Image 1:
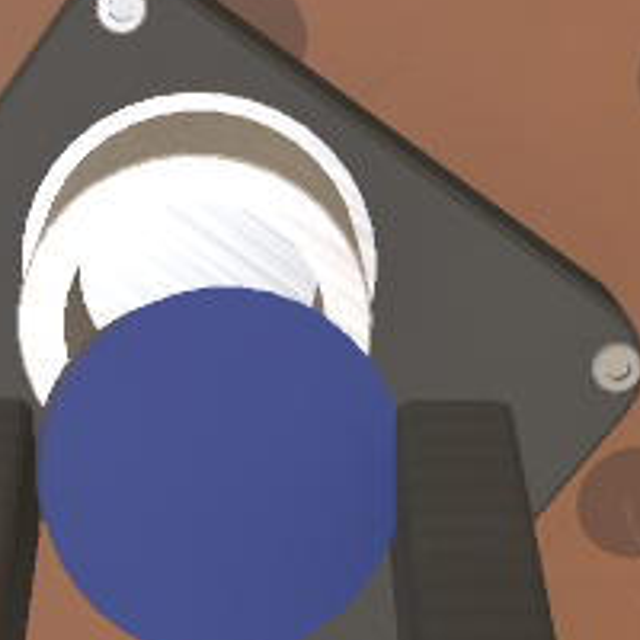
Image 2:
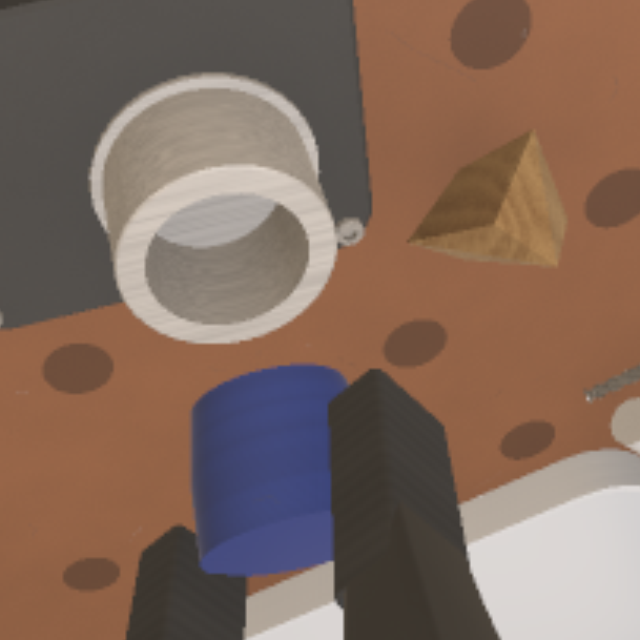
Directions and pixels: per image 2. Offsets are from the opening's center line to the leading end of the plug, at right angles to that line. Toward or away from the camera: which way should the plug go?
Away from the camera

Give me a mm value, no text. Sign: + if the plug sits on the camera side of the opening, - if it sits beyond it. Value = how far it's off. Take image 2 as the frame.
1.3

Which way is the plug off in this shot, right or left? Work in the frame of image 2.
It's off to the right.

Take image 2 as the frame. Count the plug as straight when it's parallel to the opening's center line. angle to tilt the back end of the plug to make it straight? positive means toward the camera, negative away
+20.6°

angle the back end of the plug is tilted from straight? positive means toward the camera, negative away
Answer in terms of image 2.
-20.6°
